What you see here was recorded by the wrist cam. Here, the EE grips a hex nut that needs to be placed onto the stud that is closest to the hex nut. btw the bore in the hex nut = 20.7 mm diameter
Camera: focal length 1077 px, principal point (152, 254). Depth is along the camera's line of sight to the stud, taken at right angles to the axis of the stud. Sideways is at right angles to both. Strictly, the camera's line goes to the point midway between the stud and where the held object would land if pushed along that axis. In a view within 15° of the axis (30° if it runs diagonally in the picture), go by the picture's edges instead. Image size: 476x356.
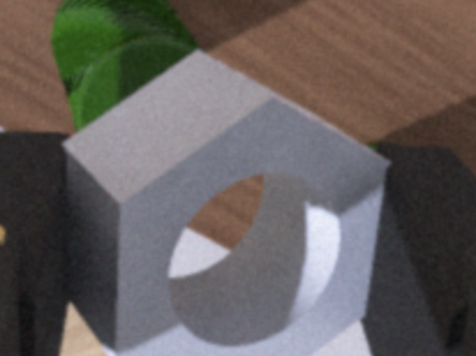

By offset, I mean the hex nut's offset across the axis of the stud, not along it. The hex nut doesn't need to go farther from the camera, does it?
No, it doesn't.

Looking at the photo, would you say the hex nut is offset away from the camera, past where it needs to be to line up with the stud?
Yes

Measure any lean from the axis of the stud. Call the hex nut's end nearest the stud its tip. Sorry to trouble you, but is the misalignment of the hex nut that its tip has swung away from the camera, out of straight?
No

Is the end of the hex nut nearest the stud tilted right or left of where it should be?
left

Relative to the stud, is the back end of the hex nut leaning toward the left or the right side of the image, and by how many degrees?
Toward the right side, 13 degrees
